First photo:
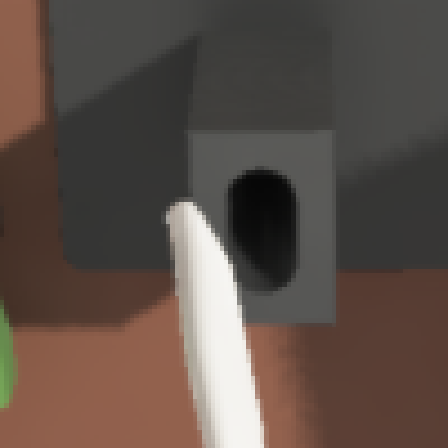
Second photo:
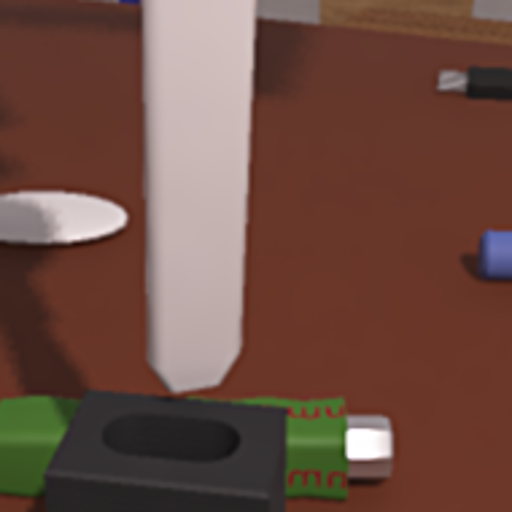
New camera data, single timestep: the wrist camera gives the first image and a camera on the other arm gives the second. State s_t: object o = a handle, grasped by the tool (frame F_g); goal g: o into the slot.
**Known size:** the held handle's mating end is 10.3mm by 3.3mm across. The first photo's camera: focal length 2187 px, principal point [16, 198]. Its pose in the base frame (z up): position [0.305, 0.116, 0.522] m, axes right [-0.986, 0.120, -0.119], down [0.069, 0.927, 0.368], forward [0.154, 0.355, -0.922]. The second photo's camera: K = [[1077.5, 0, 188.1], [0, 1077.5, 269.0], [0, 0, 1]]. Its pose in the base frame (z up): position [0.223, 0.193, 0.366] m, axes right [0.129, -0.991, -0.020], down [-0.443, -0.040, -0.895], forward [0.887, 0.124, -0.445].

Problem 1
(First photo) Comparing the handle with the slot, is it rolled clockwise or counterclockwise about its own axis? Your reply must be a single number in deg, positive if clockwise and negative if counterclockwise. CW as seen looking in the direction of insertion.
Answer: -28
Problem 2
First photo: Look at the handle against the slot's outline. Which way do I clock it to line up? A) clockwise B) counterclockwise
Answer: A
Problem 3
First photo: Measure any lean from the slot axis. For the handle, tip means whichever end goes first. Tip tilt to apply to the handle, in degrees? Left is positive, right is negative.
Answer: -5°
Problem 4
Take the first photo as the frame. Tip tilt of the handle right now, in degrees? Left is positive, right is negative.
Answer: +5°
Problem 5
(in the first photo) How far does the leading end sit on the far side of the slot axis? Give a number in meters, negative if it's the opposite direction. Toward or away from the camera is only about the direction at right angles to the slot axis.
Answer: -0.0006
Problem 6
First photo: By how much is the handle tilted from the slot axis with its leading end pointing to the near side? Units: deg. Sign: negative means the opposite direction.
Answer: -3
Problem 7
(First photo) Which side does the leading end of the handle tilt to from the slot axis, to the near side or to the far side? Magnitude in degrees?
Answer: 3 degrees to the far side
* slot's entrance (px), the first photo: [261, 231]
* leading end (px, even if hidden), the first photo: [198, 230]
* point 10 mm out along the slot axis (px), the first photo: [260, 268]
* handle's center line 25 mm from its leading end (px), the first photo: [211, 316]
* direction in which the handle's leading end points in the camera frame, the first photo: [0.03, -0.32, 0.95]
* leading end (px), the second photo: [193, 383]
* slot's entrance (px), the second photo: [170, 436]
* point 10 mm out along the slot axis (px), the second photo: [168, 355]
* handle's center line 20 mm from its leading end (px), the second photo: [196, 225]
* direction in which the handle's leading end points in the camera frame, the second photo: [-0.01, 0.84, 0.54]
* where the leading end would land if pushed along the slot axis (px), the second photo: [194, 402]
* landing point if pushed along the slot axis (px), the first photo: [198, 222]
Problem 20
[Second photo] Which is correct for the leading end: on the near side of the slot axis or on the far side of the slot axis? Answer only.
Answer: far side
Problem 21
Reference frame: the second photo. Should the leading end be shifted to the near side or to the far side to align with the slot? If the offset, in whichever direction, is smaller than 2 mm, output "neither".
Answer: near side
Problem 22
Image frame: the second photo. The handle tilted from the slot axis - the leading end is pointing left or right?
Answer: left
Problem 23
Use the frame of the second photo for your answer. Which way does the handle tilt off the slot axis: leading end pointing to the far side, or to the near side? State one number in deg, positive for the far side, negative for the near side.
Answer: 6
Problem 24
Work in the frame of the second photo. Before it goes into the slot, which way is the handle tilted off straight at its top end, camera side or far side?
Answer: Camera side
